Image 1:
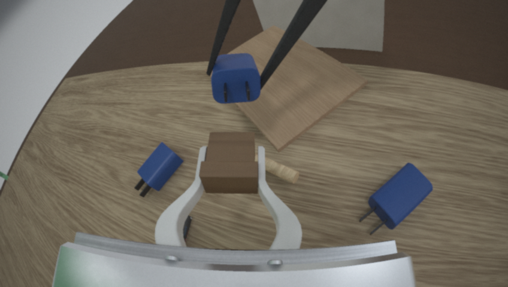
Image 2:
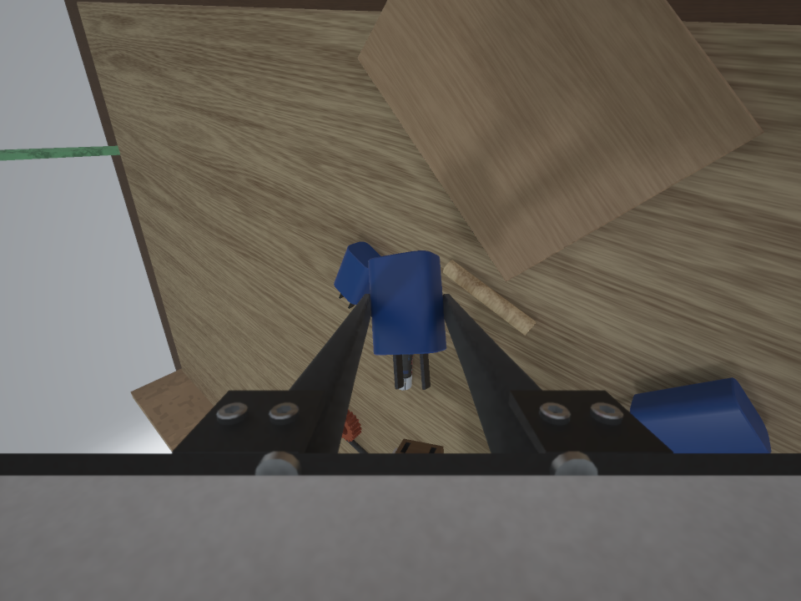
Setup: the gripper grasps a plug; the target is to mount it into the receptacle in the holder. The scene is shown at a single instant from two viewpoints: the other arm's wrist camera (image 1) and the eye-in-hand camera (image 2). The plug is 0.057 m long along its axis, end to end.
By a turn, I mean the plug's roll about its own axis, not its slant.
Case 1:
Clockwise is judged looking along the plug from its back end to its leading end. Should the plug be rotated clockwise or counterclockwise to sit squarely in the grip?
Counterclockwise
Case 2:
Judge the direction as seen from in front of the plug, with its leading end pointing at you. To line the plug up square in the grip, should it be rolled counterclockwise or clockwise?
Clockwise
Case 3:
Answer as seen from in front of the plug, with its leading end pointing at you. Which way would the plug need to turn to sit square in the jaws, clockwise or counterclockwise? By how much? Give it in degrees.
Clockwise, 25°
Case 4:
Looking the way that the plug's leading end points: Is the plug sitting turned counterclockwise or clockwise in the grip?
Clockwise
